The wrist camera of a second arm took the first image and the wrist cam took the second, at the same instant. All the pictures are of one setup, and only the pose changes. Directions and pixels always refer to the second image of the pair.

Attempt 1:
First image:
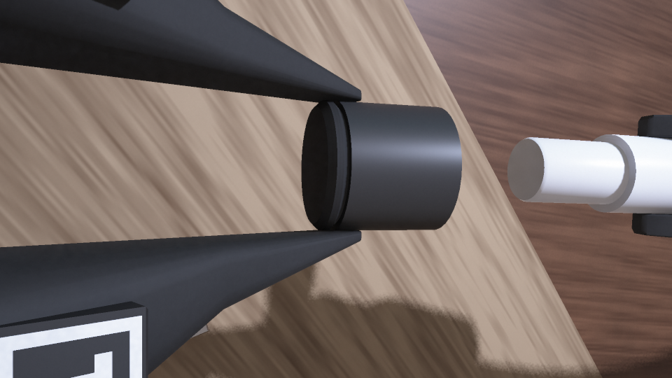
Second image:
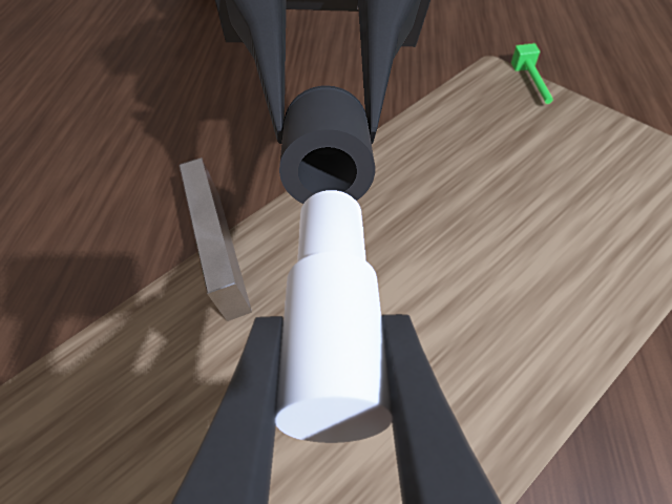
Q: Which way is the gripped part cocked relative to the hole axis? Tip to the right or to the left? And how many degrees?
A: right, 1 degree
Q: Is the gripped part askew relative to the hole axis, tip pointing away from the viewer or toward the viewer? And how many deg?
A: 0 degrees
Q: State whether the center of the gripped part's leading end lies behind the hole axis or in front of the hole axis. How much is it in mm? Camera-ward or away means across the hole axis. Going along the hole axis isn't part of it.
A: in front, 3.2 mm
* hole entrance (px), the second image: [327, 172]
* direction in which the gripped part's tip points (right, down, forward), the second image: [-0.02, -0.72, 0.69]

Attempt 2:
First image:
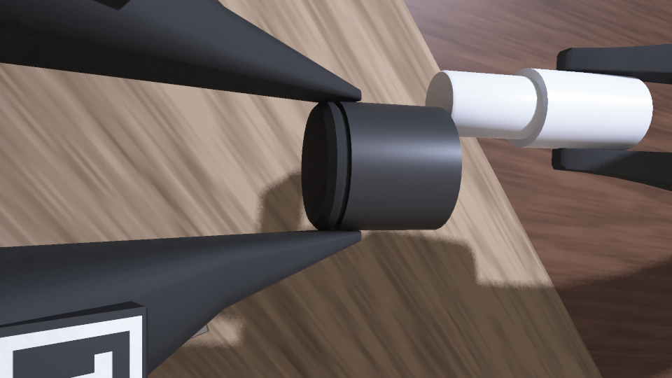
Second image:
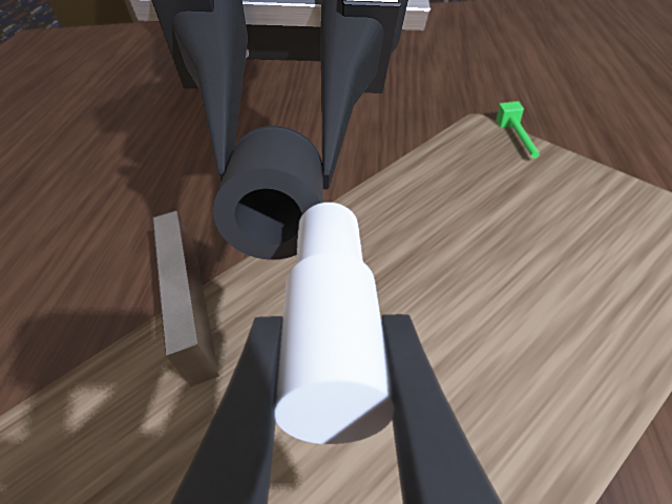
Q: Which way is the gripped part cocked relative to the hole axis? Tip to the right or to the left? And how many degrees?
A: 0 degrees
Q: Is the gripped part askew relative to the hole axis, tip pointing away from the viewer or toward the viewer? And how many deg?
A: toward, 1 degree
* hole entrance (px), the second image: [268, 217]
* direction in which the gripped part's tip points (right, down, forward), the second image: [-0.04, -0.63, 0.78]

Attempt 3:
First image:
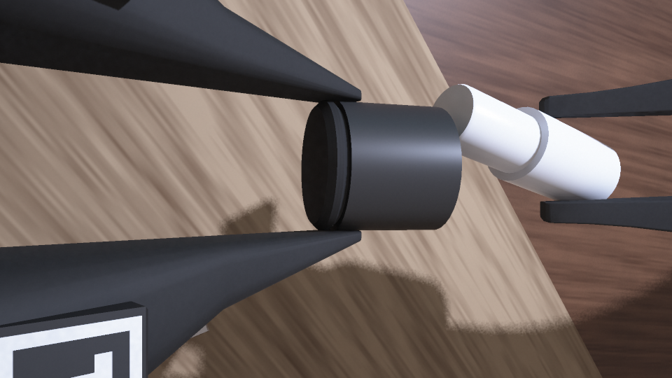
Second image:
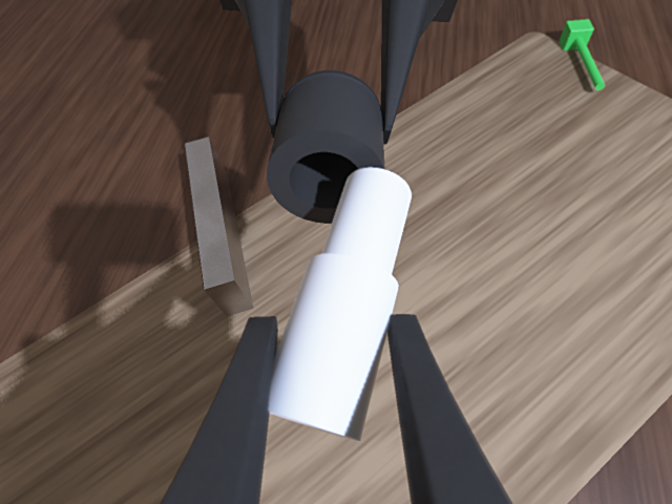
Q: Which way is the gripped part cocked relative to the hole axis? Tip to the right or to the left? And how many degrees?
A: right, 14 degrees
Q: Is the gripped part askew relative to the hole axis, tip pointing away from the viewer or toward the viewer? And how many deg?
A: toward, 15 degrees
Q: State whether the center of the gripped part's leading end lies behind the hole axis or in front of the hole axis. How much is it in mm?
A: in front, 1.2 mm
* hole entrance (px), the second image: [325, 182]
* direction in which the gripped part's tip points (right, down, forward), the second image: [0.28, -0.87, 0.40]

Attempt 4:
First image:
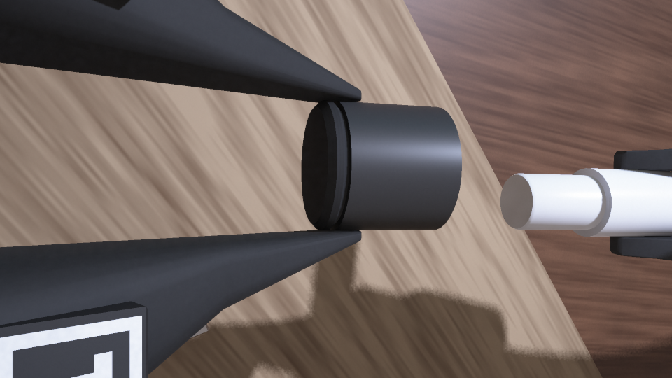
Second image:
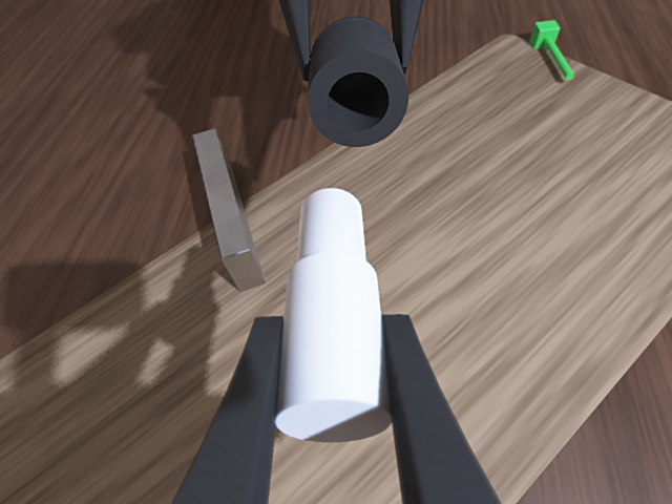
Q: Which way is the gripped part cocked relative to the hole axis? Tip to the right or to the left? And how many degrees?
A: 0 degrees
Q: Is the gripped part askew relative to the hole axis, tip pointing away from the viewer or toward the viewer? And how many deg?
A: toward, 1 degree
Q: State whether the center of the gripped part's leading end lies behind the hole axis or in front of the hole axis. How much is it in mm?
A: behind, 11.3 mm
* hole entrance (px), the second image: [358, 103]
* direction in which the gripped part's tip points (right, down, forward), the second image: [-0.02, -0.74, 0.67]

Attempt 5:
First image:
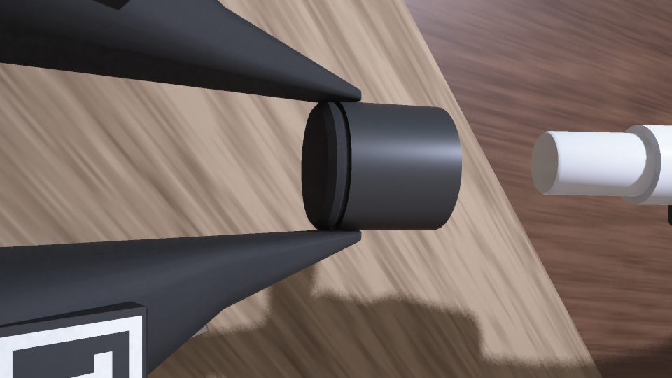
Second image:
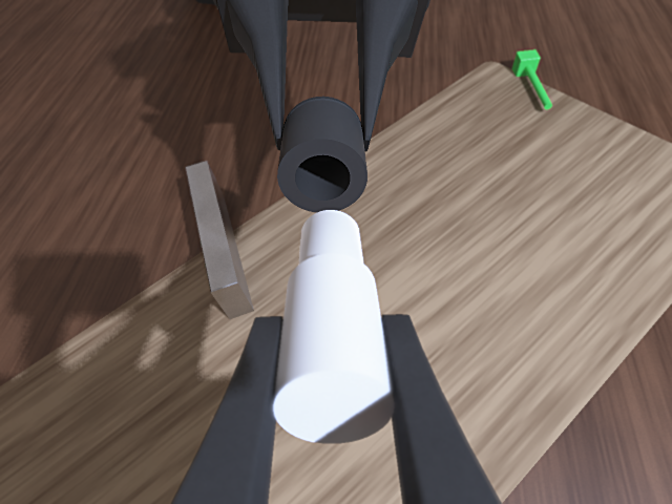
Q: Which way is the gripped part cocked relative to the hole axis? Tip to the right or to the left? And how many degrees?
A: 0 degrees
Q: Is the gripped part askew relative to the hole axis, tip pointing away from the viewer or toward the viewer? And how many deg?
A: away, 11 degrees
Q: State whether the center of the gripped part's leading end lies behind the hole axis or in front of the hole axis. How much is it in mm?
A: in front, 2.5 mm
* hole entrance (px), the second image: [322, 178]
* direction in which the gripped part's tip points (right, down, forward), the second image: [-0.02, -0.57, 0.82]
